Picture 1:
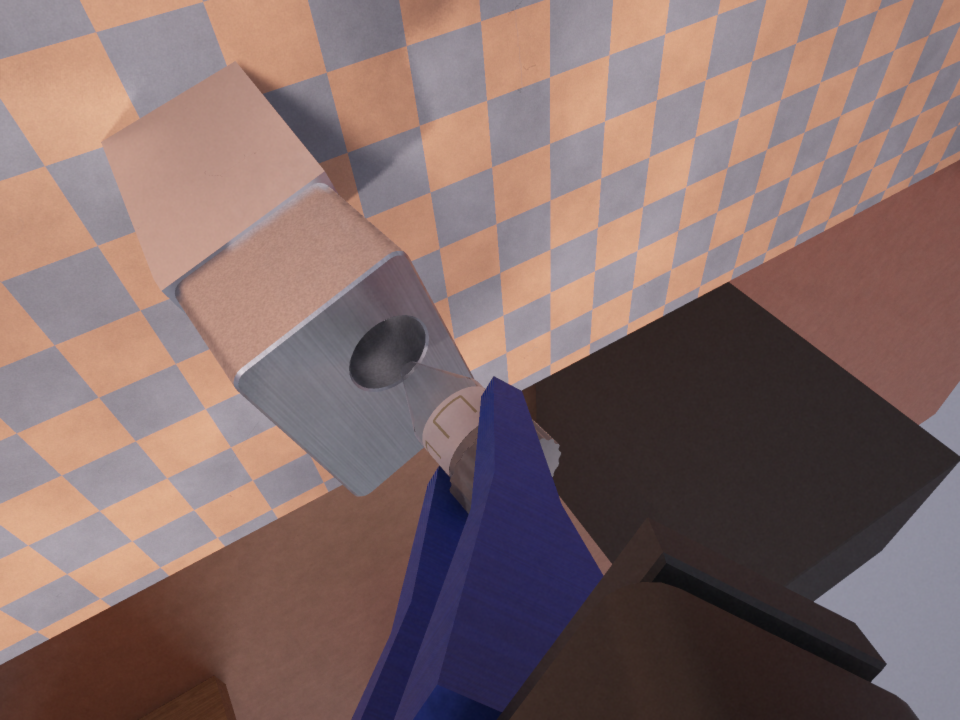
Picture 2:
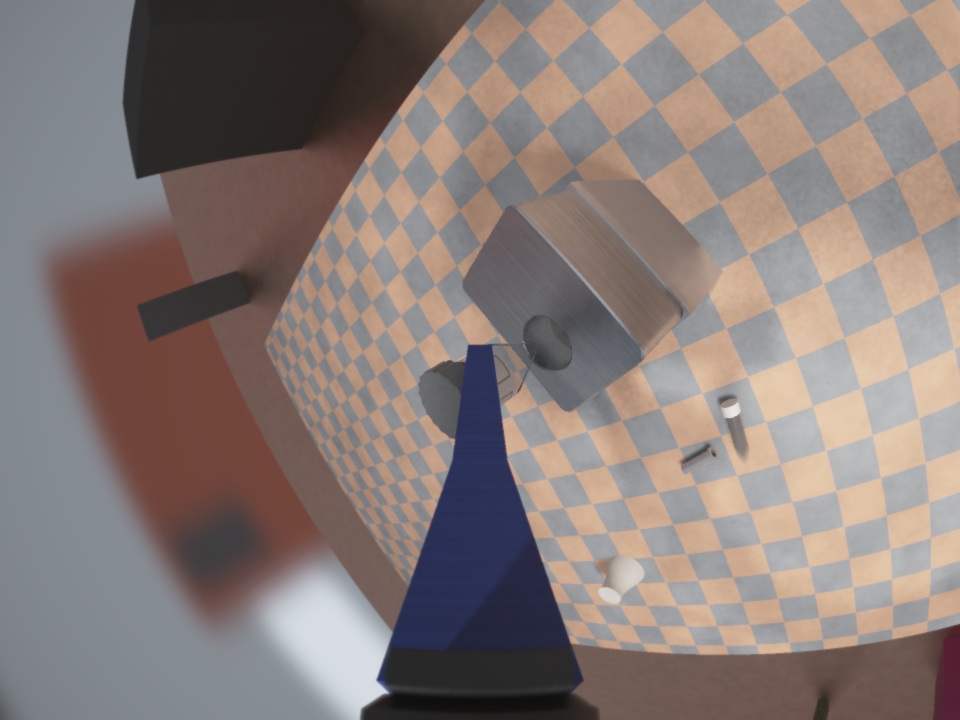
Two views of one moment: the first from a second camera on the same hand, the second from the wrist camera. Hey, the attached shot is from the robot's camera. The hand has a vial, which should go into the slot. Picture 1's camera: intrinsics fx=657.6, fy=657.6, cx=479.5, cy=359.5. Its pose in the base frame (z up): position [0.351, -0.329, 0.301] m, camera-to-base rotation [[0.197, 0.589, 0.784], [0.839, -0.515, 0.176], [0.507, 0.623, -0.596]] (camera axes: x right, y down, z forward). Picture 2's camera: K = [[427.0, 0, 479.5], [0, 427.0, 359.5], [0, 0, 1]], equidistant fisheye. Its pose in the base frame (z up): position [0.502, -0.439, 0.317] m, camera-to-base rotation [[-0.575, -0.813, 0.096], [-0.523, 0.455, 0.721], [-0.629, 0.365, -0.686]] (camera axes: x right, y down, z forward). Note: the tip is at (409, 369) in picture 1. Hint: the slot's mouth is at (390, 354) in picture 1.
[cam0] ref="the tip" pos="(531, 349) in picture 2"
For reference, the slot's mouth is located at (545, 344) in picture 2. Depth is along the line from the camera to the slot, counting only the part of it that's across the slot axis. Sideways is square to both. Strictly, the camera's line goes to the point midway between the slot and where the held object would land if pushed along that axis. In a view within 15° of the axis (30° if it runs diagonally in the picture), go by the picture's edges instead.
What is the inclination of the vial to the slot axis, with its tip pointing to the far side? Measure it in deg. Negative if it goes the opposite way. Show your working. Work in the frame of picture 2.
If it were straight, the vial would be seen about 46° from end-on
It's seen about 46° from end-on
Its rear end leans 46 - 46 = 0°
Answer: 0
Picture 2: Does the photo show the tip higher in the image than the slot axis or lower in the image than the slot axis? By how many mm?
Higher, 2.0 mm
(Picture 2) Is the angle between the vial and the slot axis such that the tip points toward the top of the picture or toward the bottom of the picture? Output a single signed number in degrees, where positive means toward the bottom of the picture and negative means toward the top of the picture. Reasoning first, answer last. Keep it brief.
Tip at (531, 349)
50 mm back along its center line: (452, 401)
If it were straight, that would be at (452, 401)
The difference has a component of 0.0 px toward the bottom of the picture
At about 2.59 px/mm, that's 0.0 / 2.59 = 0.0 mm
Its rear end leans asin(0.0 / 50) = 0° that way
Answer: 0
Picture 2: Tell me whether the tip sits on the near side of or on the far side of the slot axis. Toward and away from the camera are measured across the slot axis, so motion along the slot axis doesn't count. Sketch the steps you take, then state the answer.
Picture 2: tip at (531, 349), slot at (545, 344)
Picture 1: tip at (409, 369), slot at (390, 354)
Let g be the gap along the axis, d the offset away from picture 2's camera, and s the offset downward in picture 2
s ≈ -2.0 mm
In picture 2 it looks 6.6 mm out along the axis: 0.7 g + 0.71 d + 0.01 s = 6.6
In picture 1 it looks 1.1 mm across the axis (right is positive): 0.97 d + 0.23 s = 1.1
Solving: g = 7.8 mm, d = 1.6 mm
Answer: Far side
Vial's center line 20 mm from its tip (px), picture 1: (444, 407)
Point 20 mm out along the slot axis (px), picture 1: (424, 391)
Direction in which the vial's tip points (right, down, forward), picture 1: [-0.60, -0.55, 0.58]
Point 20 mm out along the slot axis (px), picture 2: (519, 362)
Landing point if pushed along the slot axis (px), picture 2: (541, 342)
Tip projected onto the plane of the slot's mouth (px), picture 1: (396, 355)
